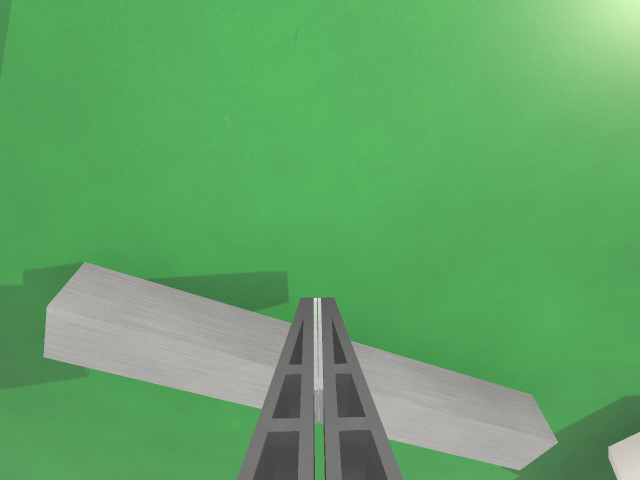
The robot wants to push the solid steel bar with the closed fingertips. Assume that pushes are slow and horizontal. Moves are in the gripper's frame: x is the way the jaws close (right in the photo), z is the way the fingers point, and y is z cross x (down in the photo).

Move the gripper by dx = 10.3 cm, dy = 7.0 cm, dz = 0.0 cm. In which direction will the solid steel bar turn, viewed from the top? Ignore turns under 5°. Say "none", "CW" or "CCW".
none

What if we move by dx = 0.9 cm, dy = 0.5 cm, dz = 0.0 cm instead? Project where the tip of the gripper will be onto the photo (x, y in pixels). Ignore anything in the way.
(349, 326)

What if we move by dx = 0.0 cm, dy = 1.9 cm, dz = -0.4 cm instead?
(318, 370)
